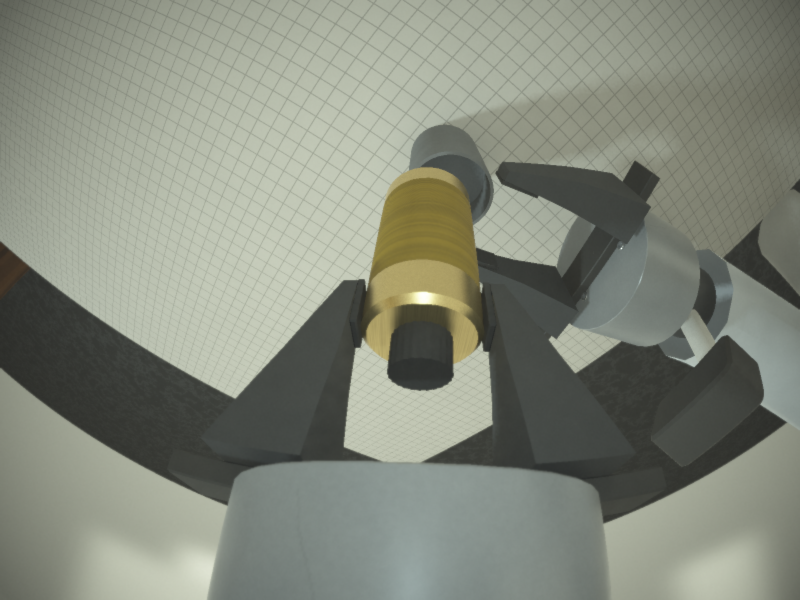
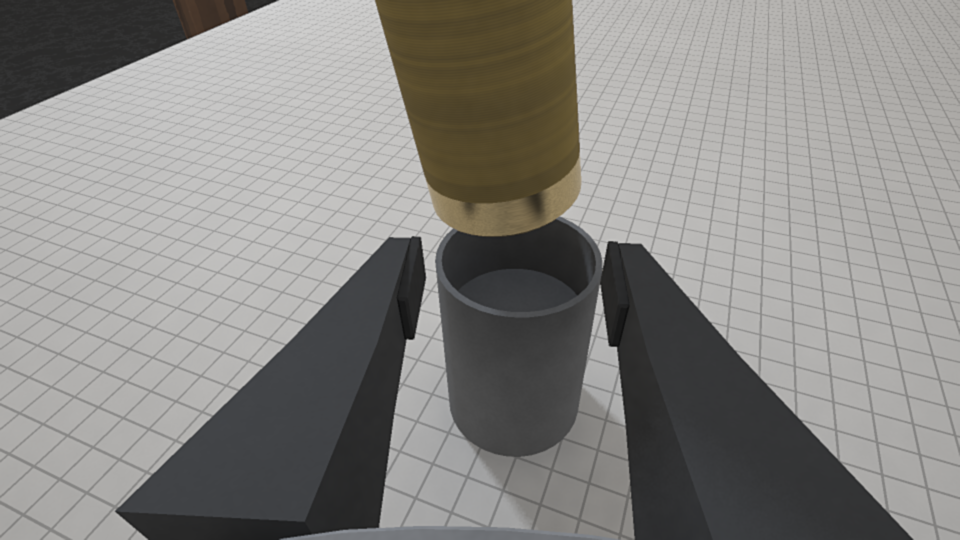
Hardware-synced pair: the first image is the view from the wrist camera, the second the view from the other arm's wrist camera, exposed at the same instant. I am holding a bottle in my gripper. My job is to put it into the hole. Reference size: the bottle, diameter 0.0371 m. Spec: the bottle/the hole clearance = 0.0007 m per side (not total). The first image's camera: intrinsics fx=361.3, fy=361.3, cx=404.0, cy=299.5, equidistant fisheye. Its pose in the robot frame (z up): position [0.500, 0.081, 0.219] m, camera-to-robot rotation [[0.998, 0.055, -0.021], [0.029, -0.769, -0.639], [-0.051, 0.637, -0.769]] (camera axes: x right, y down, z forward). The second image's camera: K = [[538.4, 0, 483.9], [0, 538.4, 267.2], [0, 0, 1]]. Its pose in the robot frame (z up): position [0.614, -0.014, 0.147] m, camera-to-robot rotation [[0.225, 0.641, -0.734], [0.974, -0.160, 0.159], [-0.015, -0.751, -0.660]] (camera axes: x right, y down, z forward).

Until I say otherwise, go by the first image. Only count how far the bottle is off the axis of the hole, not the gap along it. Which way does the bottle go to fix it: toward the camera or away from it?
Away from the camera, 1.4 mm.
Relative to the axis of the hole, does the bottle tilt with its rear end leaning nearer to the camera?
No
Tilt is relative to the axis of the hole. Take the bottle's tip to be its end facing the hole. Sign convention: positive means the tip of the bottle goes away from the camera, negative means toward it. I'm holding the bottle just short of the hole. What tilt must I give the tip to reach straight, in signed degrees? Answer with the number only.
8
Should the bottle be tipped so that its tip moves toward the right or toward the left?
Its tip should move toward the left.
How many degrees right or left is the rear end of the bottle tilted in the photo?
2° left.
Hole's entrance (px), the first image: (450, 193)
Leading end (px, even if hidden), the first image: (427, 202)
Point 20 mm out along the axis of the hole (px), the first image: (453, 211)
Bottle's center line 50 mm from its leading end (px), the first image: (424, 282)
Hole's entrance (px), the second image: (518, 256)
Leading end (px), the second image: (506, 194)
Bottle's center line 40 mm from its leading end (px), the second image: (479, 32)
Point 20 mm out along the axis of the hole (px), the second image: (520, 189)
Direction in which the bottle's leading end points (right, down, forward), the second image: [0.16, 0.73, 0.67]
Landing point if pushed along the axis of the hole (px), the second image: (506, 231)
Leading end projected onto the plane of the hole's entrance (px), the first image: (427, 192)
